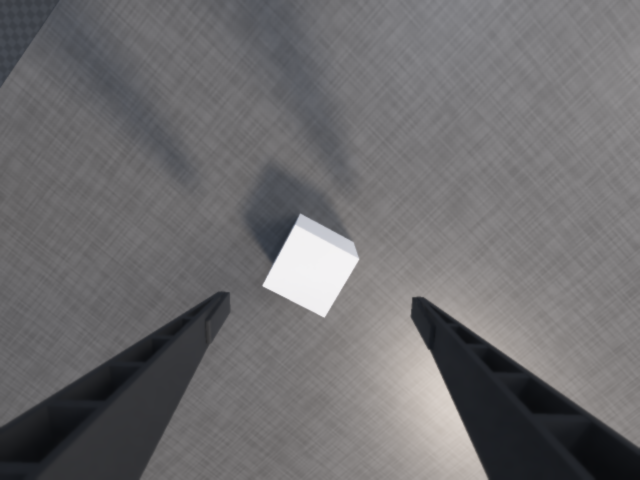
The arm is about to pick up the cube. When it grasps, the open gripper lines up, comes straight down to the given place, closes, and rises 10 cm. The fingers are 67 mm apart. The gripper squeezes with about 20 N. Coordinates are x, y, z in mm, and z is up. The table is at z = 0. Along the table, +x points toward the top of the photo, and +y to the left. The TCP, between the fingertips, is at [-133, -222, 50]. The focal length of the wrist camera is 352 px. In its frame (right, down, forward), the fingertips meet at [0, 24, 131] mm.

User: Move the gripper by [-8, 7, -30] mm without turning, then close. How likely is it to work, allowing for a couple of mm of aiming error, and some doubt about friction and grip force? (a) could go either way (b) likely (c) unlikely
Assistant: a

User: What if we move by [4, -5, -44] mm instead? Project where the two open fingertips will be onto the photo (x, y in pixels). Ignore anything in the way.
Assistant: [263, 258] and [400, 262]

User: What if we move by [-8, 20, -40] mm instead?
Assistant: [210, 284] and [348, 288]

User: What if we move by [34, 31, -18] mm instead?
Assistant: [159, 203] and [327, 208]
